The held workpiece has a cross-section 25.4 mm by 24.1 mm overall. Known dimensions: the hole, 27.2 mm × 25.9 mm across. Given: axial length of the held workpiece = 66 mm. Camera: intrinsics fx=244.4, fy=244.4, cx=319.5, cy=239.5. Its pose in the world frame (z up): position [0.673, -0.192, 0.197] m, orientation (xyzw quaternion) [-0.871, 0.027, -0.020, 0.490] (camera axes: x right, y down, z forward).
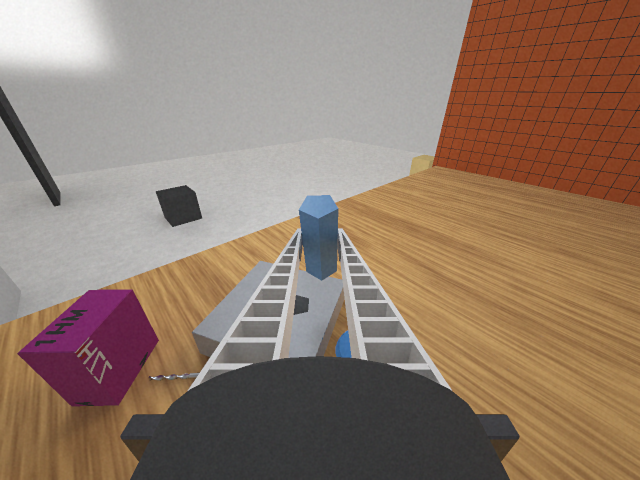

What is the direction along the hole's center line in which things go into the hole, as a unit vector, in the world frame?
[0.00, 0.00, -1.00]
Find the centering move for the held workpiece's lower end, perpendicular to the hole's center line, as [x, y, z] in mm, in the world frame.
[-23.0, 0.9, 0.0]
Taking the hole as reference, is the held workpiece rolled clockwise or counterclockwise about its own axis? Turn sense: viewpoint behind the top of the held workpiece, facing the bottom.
counterclockwise
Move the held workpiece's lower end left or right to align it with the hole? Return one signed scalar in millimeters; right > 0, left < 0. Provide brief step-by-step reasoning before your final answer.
Bottom at [321, 267], hole at [296, 304]
Gap along the axis ≈ 42.8 mm
Pushed straight in, it lands at [321, 304]
Its miss has a component of 24.8 px right
Scale that way ≈ 1.08 px/mm
Offset = 24.8 / 1.08 = 23.0 mm
Answer: -23.0
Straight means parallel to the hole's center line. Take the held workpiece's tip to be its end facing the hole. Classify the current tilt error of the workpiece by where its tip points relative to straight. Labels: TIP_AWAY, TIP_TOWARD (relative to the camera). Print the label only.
TIP_AWAY
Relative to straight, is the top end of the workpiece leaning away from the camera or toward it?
It leans 14 degrees toward the camera.
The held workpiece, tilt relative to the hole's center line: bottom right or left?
right
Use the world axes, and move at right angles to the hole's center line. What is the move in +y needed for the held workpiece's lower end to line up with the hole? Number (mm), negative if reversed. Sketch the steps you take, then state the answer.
Move right ≈ -23.1 mm, along [1.00, -0.01, 0.00]
Move away from the camera ≈ 0.7 mm, along [0.01, 1.00, 0.00]
y: -23.1 × -0.01 + 0.7 × 1.0 = 0.9 mm
Answer: +0.9
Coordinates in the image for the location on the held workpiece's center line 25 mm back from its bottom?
[320, 247]
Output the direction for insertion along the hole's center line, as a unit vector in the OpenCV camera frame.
[-0.01, 0.86, 0.52]
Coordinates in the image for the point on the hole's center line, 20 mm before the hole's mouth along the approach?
[295, 288]
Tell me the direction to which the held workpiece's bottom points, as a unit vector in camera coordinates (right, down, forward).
[0.04, 0.70, 0.71]
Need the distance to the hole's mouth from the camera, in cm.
23.6 cm
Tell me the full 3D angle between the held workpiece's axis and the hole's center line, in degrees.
15
